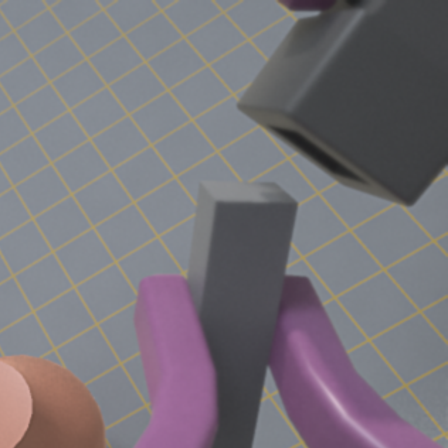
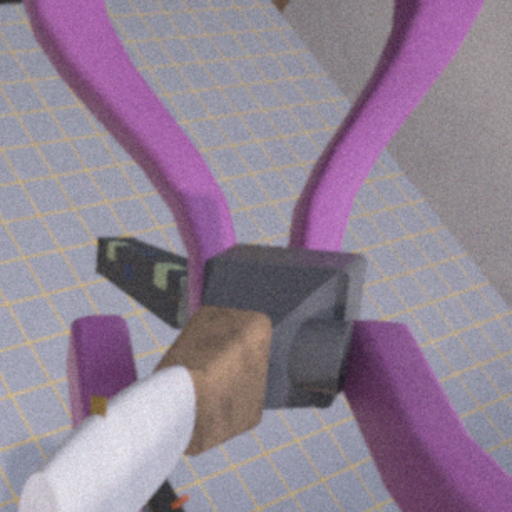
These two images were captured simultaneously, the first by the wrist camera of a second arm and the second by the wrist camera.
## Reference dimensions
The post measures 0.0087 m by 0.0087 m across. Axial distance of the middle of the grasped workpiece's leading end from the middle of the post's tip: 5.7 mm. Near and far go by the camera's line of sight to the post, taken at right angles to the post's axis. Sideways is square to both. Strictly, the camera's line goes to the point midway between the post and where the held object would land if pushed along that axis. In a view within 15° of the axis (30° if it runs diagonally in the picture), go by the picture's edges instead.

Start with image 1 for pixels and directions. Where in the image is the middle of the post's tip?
(246, 191)

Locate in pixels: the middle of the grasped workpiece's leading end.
(316, 153)

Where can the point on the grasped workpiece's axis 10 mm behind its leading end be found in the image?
(384, 66)

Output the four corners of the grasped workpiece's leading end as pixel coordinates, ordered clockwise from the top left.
(232, 105), (282, 113), (415, 210), (343, 186)

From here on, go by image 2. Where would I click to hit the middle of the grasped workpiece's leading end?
(290, 312)

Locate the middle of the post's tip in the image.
(304, 356)

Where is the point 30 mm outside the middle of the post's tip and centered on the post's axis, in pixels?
(414, 414)

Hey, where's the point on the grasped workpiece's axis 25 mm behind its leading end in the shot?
(227, 367)

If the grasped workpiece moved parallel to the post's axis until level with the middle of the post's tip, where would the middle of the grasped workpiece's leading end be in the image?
(275, 305)

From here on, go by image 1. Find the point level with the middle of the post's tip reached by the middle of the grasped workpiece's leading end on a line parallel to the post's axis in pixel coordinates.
(305, 208)

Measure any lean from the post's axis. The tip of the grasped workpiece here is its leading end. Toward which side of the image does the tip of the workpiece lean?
Left

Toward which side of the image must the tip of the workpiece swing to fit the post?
Right

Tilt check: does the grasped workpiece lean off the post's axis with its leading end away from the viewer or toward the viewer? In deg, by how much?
18° toward

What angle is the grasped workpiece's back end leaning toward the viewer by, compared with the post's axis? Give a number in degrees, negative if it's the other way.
-18

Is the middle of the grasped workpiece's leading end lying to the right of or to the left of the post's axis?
Right

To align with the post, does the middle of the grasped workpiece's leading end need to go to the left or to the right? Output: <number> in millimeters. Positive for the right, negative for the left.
-6.3

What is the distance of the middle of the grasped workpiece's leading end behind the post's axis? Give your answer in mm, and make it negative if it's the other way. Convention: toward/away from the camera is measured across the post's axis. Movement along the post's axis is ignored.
-4.8

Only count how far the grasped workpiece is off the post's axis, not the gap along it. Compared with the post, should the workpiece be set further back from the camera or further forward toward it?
Further back

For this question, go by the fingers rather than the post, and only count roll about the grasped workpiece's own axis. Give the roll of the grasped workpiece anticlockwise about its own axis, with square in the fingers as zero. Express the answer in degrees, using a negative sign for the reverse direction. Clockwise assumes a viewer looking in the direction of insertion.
2

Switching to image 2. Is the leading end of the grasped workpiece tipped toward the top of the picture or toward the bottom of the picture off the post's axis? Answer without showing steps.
Up

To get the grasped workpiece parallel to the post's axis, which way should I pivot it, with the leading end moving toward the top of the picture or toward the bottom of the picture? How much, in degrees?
18° down
